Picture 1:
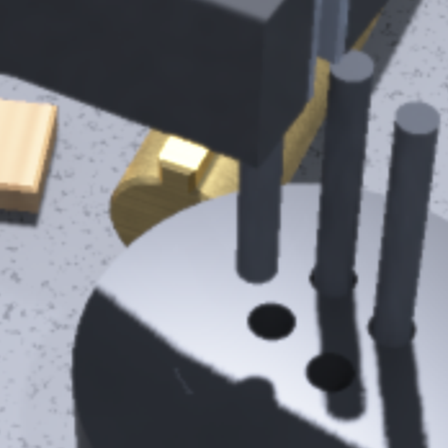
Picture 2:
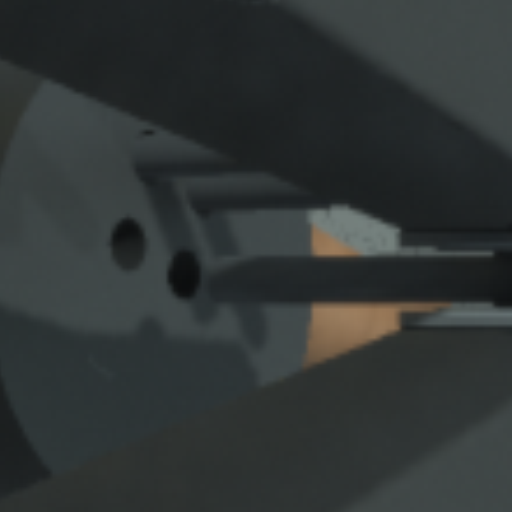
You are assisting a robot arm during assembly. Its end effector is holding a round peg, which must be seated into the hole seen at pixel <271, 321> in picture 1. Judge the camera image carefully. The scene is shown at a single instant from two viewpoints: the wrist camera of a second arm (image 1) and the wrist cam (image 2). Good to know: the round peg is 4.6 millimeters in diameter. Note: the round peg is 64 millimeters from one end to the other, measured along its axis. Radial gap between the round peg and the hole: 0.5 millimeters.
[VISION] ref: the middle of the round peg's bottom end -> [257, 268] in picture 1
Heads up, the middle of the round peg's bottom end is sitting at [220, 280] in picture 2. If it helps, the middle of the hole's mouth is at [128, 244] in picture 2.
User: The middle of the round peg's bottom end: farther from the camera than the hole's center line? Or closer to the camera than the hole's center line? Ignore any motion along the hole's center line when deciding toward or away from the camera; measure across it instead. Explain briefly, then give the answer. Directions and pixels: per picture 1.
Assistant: Picture 1: tip at [257, 268], hole at [271, 321]
Picture 2: tip at [220, 280], hole at [128, 244]
Let g be the gap along the axis, d the offset away from picture 1's camera, and s the offset to the right in picture 1
s ≈ -1.9 mm
In picture 1 it looks 5.7 mm out along the axis: 0.63 g + 0.77 d = 5.7
In picture 2 it looks 9.2 mm out along the axis: 0.73 g - 0.29 d + 0.62 s = 9.2
Solving: g = 12.9 mm, d = -3.2 mm
Answer: Closer
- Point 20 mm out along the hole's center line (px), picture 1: [277, 202]
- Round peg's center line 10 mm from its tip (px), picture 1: [259, 205]
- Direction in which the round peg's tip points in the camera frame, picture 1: [-0.04, 0.57, 0.82]
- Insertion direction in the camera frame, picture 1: [-0.04, 0.57, 0.82]
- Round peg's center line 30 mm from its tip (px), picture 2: [485, 279]
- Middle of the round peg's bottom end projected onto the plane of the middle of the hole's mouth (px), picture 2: [126, 280]
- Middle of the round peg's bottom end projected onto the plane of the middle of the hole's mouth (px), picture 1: [253, 342]
